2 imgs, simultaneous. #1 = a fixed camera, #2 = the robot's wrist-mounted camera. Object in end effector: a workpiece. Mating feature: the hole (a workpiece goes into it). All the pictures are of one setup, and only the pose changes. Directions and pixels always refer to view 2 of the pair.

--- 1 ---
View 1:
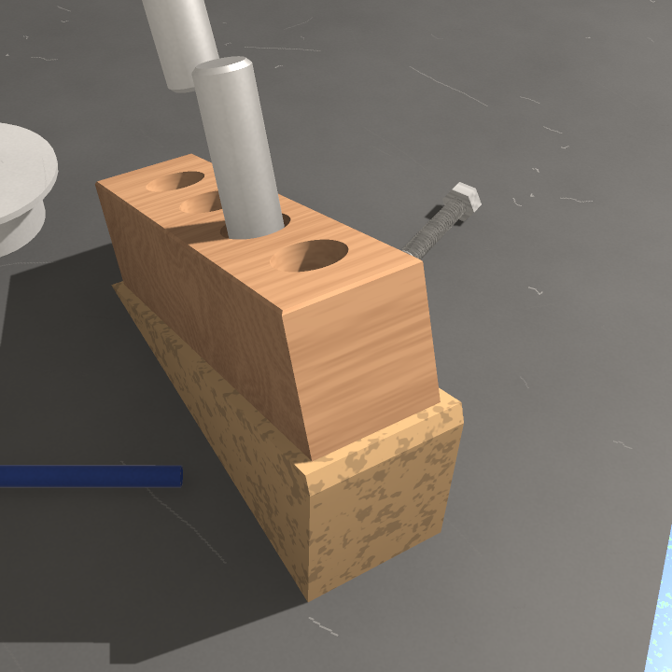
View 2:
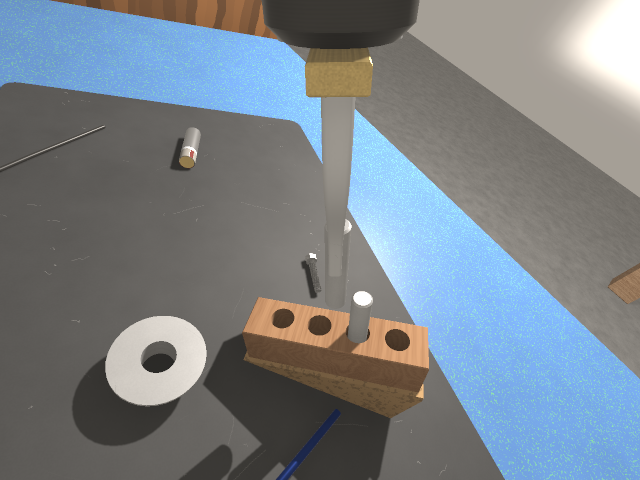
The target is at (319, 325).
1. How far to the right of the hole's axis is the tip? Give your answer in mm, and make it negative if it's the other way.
8.8
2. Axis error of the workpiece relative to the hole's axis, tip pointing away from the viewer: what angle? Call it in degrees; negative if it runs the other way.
3.2
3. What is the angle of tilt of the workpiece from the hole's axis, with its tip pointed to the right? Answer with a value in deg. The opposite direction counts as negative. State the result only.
0.6
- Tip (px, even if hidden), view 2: (335, 301)
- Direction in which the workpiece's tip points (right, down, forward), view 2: [0.01, 0.71, 0.71]

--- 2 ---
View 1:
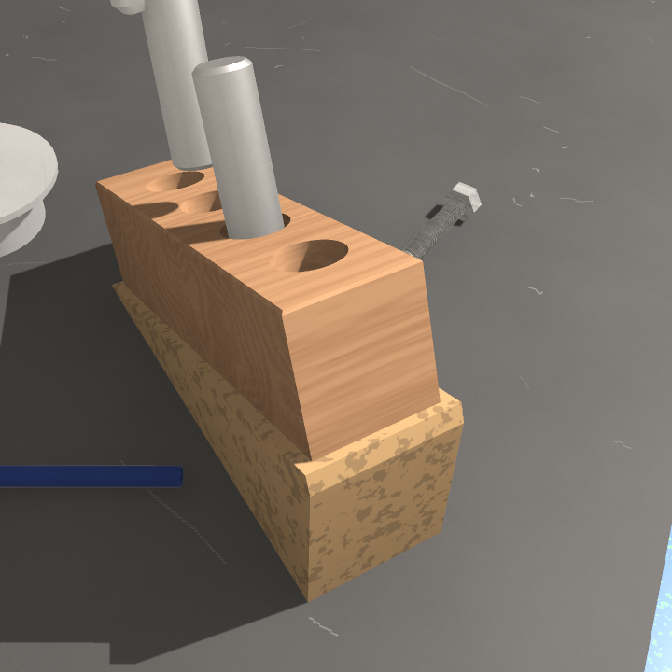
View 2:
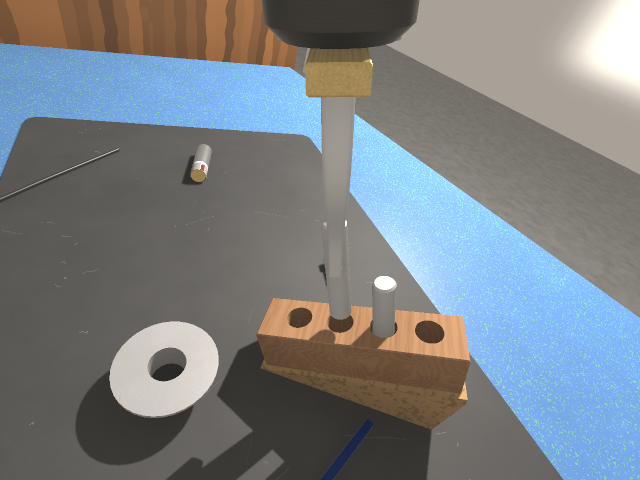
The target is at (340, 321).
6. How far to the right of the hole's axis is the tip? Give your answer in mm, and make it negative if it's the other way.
0.7
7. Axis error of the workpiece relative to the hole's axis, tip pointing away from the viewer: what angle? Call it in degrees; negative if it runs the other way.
-2.1
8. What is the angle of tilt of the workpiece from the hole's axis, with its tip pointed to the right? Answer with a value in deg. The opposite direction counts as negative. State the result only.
-0.9
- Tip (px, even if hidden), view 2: (340, 312)
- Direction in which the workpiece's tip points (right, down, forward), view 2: [0.09, 0.82, 0.56]

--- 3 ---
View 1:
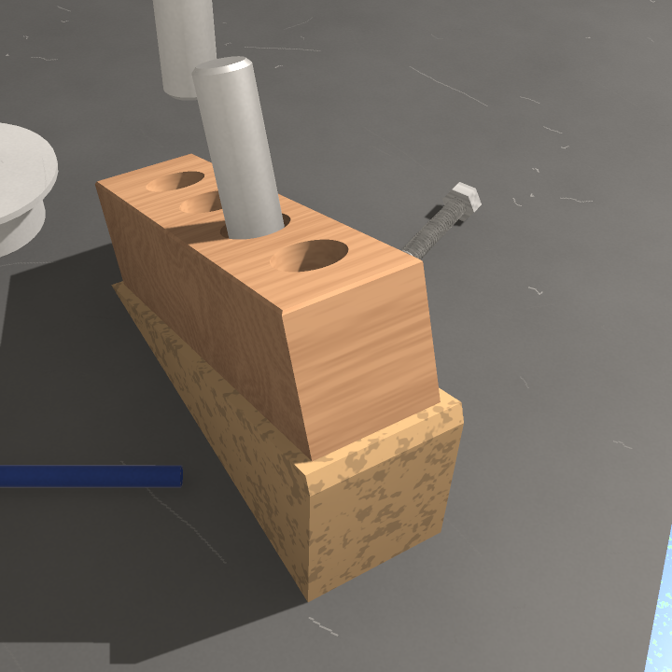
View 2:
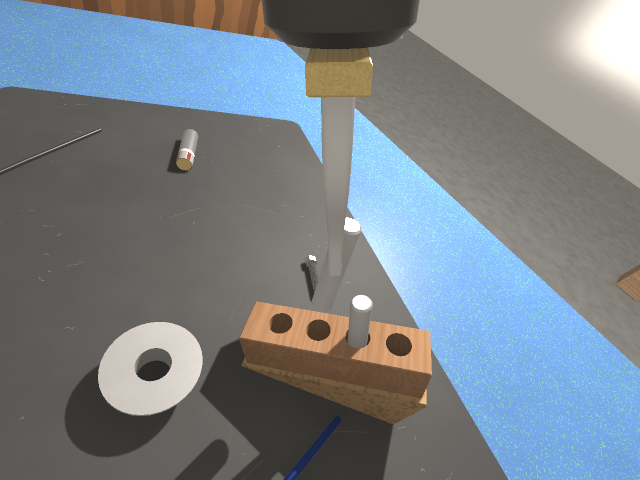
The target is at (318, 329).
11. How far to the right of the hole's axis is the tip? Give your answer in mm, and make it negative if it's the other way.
2.4
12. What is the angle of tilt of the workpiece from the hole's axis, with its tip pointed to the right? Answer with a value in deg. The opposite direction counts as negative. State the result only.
-12.9
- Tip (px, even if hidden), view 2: (321, 304)
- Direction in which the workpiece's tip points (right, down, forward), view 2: [-0.21, 0.73, 0.65]
